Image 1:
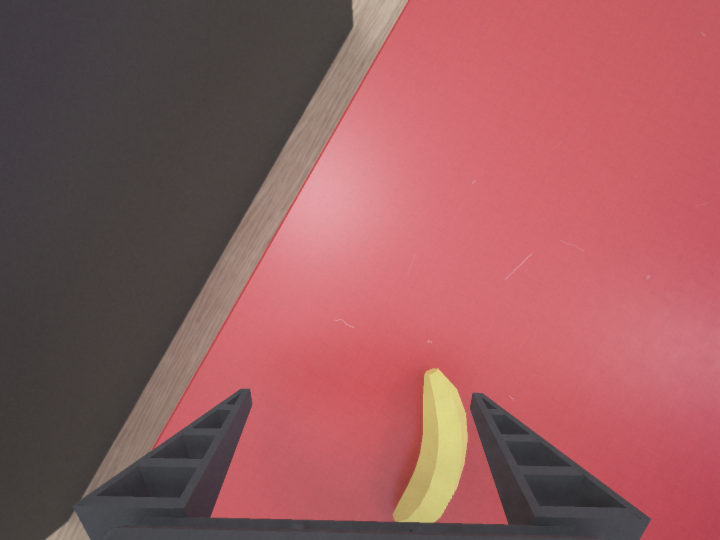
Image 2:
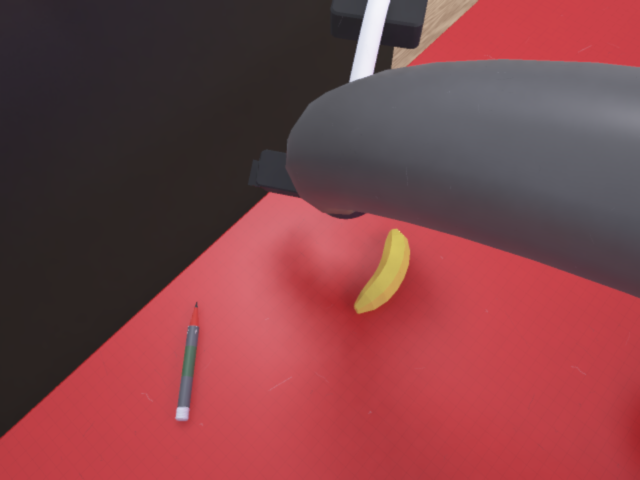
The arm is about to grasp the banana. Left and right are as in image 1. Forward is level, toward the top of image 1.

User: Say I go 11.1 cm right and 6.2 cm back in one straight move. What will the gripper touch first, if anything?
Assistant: Nothing
